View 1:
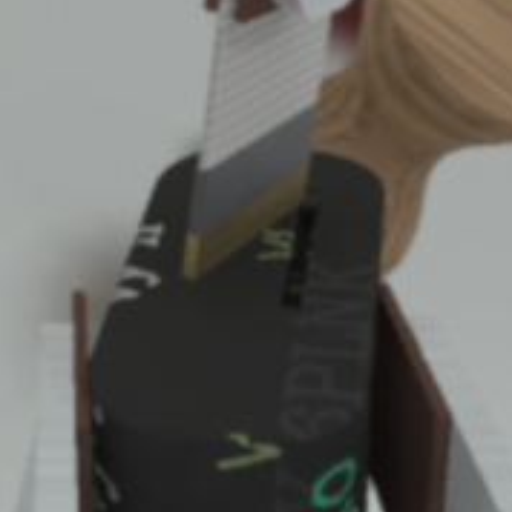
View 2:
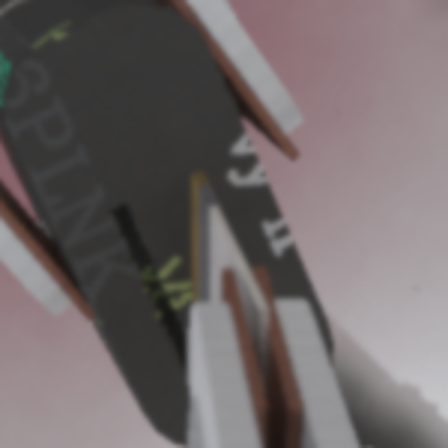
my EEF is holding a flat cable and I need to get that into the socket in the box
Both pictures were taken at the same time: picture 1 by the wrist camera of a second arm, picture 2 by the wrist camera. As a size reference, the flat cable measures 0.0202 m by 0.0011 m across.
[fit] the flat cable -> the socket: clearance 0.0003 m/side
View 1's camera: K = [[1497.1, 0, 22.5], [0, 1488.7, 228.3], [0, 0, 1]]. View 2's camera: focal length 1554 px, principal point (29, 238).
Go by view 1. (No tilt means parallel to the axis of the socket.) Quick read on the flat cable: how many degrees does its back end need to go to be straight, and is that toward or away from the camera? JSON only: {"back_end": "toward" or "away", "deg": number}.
{"back_end": "toward", "deg": 3}
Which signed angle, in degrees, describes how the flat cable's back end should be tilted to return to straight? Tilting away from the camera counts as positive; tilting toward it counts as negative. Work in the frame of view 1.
-3°
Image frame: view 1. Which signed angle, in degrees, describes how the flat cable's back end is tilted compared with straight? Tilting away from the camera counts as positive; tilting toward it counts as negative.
+3°
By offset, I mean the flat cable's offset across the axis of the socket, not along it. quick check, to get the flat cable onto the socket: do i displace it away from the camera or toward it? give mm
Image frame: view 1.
away from the camera, 0.9 mm
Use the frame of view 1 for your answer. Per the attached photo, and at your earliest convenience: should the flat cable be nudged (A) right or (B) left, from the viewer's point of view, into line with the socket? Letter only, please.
A
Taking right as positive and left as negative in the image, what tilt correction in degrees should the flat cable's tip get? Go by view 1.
7°
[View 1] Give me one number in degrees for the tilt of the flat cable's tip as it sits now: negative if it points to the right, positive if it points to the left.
+7°
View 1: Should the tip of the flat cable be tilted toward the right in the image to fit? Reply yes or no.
yes
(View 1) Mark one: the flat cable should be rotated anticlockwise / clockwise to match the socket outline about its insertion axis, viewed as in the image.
anticlockwise
